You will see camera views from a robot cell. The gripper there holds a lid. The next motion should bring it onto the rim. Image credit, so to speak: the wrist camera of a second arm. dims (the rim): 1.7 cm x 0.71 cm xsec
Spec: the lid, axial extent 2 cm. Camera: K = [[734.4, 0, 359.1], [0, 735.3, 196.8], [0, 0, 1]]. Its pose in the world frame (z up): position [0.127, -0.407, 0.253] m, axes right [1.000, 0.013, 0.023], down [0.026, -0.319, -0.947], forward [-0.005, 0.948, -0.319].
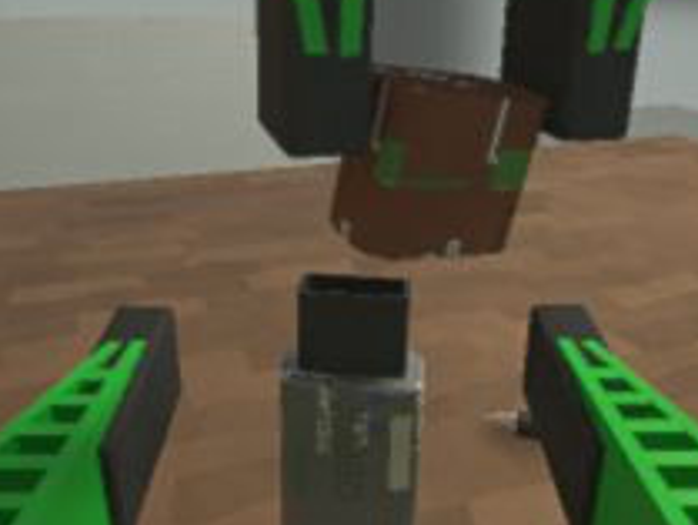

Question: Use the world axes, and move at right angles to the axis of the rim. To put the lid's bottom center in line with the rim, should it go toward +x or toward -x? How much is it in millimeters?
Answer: -x, 8.1 mm
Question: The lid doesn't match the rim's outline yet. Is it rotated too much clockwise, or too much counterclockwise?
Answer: It's rotated too much counterclockwise.
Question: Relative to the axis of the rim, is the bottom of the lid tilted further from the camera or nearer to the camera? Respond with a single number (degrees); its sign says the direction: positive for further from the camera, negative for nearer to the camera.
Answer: 0
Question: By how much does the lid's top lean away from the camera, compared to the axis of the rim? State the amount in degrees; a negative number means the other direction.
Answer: 0
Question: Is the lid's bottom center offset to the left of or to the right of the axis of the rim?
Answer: Right
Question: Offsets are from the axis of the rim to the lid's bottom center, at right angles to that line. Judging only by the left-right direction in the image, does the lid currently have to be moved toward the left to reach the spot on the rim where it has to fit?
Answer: Yes
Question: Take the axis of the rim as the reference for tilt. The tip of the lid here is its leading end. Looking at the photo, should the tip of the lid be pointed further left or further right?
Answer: It should be pointed further right.
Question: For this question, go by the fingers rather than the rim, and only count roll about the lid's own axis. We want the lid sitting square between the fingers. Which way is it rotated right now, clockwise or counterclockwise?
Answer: Right now it's rotated counterclockwise, by 13°.
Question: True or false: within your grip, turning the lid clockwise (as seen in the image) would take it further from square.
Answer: False
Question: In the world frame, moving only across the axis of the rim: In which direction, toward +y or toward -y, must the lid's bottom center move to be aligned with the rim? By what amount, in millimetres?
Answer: +y, 13.9 mm
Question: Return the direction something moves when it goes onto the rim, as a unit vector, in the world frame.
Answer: [0.00, 0.00, -1.00]
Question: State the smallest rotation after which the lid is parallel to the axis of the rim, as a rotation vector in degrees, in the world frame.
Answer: [-1, -10, 0]
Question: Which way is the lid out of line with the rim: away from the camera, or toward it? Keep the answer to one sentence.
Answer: It is out of line toward the camera.
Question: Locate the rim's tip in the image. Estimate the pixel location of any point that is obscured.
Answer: [354, 284]
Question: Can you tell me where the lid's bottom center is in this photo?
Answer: [418, 235]
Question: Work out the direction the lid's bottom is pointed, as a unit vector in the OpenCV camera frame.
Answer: [-0.20, 0.92, 0.32]
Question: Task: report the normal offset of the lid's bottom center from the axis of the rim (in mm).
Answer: 16.1 mm
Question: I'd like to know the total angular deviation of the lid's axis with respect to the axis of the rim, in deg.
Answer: 10 degrees
